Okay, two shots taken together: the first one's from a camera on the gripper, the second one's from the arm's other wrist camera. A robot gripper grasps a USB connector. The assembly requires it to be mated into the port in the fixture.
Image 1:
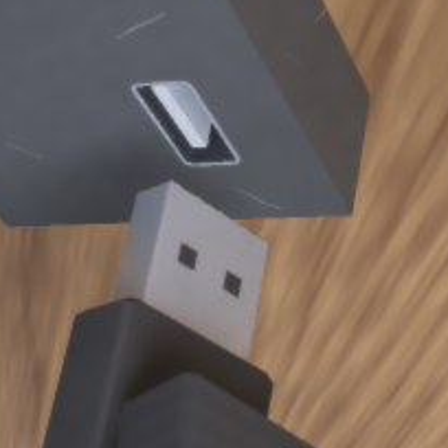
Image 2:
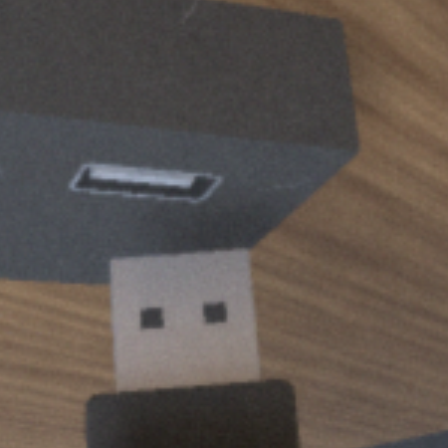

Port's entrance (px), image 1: (187, 124)
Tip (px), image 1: (204, 217)
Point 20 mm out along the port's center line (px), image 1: (141, 329)
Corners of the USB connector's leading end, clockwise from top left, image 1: (135, 191), (171, 178), (270, 242), (234, 253)
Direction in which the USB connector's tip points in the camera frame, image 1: [0.17, -0.85, 0.50]
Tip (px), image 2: (180, 261)
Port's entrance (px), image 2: (146, 182)
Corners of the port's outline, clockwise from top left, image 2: (87, 164), (219, 177), (199, 199), (72, 188)
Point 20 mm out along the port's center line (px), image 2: (159, 397)
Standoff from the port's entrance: 8.5 mm
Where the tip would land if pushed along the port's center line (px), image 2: (173, 172)
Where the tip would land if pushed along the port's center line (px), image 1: (221, 134)

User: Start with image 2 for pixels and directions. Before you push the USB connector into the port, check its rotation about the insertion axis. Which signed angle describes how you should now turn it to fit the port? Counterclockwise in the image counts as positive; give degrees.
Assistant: -24°

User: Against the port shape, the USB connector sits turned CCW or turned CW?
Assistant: CCW

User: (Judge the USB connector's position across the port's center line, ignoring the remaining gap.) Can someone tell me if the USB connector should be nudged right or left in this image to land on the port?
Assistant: It should be nudged left.

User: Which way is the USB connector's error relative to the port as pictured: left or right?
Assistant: Right

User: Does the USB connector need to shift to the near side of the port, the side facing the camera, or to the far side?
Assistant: far

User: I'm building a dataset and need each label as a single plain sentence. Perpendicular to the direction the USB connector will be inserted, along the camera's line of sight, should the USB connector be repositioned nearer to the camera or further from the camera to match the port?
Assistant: It should be repositioned further from the camera.

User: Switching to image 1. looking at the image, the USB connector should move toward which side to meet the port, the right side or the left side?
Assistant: the left side

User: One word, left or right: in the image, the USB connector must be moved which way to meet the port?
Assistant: left

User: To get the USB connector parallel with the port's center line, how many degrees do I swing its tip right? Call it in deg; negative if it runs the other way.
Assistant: 0
